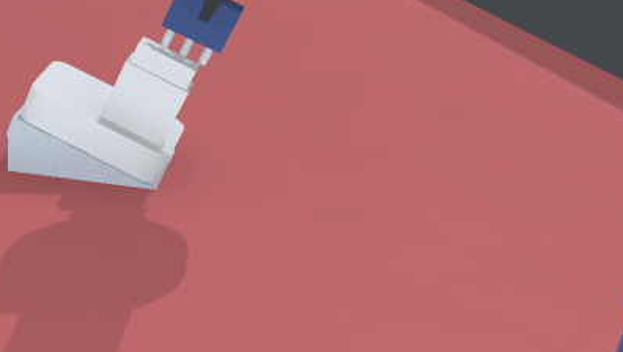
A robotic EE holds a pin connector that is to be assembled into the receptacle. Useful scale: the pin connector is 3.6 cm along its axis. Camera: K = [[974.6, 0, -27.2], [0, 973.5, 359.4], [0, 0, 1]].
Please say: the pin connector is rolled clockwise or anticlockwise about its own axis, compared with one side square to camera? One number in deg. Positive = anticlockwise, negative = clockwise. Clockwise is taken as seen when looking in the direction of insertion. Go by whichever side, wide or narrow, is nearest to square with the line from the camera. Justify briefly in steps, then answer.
Across its leading end, its midline runs from (161, 43) to (205, 64)
Square to the camera, that would run from (161, 43) to (205, 64)
So it's rolled about 0°
Final answer: 0
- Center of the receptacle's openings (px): (169, 53)
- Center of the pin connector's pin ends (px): (183, 53)
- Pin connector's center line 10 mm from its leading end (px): (191, 38)
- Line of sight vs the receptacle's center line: 70°
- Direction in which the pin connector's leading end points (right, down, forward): [-0.32, 0.69, 0.65]
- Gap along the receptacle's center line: 2.5 mm
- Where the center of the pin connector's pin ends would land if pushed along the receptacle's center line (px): (181, 57)
